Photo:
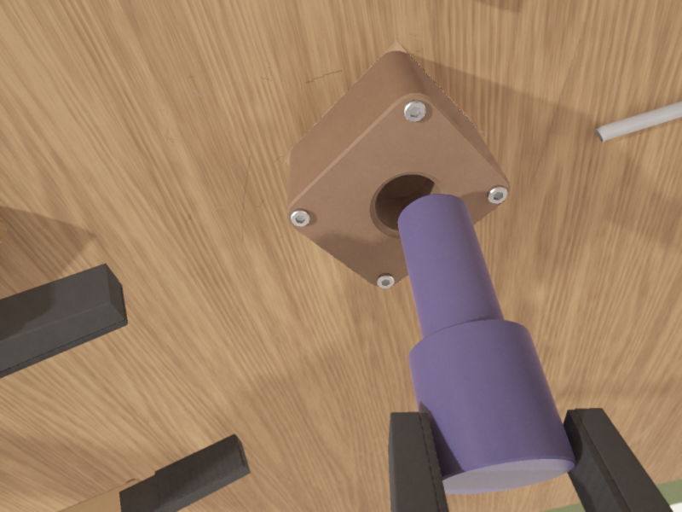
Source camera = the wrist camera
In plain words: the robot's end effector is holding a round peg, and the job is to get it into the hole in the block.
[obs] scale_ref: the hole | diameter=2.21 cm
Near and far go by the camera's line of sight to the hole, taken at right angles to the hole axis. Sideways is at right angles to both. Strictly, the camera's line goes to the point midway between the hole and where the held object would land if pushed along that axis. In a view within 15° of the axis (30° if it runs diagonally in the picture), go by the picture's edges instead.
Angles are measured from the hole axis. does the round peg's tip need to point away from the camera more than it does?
yes

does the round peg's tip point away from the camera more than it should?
no

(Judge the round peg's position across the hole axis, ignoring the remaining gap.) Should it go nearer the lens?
No

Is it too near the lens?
Yes

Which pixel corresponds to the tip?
(431, 213)

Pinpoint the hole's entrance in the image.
(409, 207)

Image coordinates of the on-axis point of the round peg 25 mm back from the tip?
(449, 280)

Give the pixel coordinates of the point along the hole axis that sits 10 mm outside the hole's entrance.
(414, 224)

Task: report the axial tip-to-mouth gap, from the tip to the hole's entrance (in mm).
8.4

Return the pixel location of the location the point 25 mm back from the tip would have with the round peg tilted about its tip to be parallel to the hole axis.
(449, 264)

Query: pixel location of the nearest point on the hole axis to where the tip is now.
(413, 221)

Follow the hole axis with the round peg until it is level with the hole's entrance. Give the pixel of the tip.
(426, 198)

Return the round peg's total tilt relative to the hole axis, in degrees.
16

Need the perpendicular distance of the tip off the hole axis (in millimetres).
6.1
